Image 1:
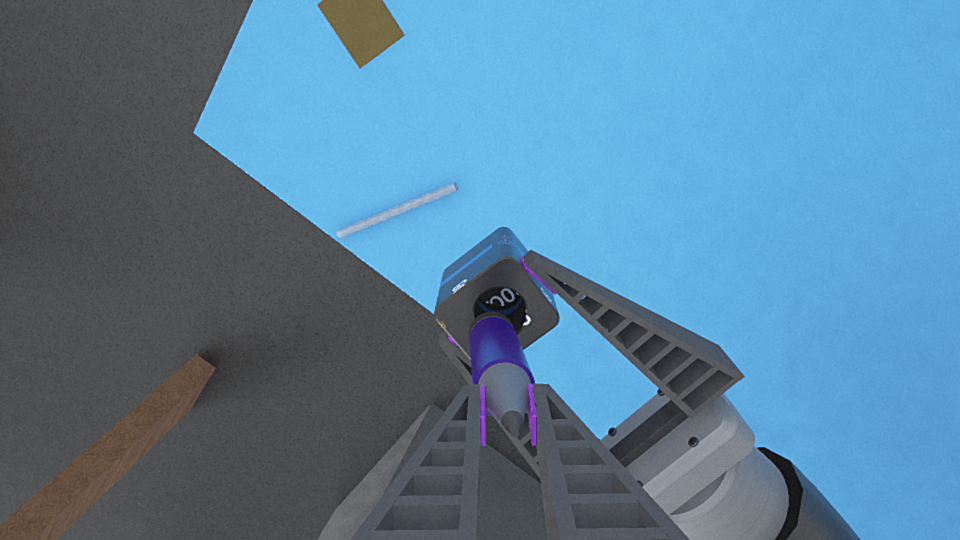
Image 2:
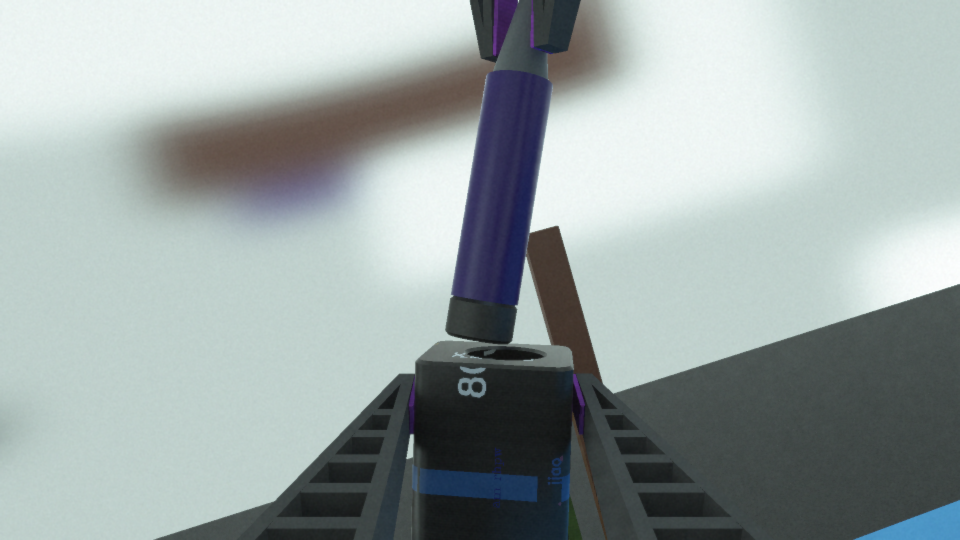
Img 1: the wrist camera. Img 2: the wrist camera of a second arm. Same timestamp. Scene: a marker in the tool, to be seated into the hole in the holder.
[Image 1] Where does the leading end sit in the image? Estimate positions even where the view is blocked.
(491, 334)

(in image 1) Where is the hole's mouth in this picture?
(500, 313)

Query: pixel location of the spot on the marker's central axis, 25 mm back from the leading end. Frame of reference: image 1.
(495, 349)

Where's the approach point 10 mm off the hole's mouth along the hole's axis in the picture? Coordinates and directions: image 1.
(500, 321)

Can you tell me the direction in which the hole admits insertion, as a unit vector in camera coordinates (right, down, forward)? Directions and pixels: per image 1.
[0.01, -0.27, 0.96]

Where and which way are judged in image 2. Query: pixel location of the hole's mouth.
(505, 352)

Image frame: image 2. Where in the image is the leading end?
(478, 339)

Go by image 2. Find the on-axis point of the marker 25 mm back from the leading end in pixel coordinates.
(492, 250)

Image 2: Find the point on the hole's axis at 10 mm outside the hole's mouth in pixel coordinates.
(506, 317)

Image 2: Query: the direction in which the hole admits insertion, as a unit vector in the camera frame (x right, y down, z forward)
[-0.03, 1.00, 0.05]

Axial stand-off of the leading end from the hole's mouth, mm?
4.1 mm

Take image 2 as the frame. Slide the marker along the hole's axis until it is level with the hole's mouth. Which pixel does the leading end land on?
(477, 353)

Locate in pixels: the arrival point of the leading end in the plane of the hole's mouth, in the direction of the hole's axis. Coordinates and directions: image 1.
(491, 330)

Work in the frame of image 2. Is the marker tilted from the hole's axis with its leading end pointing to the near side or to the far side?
Near side

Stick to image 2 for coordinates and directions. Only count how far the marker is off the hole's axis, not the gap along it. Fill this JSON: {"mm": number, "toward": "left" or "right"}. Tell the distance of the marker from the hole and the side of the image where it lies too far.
{"mm": 7.8, "toward": "left"}

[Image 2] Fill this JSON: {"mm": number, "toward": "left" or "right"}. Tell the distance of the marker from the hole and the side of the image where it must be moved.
{"mm": 7.8, "toward": "right"}

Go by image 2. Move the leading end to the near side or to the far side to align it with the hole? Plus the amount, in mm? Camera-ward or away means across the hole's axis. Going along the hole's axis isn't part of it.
2.9 mm to the far side

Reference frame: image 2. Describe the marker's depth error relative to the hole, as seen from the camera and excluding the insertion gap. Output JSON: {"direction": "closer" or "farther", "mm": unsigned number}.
{"direction": "closer", "mm": 2.9}

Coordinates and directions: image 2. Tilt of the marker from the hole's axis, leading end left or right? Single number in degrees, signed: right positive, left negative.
-7

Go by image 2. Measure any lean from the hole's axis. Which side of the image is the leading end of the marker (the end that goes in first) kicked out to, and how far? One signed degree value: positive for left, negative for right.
7°

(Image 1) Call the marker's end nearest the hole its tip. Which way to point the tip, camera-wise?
Toward the camera.

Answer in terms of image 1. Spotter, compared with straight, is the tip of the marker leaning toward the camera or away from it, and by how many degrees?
Away from the camera, 8°

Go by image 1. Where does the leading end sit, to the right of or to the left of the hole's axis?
Left

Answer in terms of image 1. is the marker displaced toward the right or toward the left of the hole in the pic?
toward the left
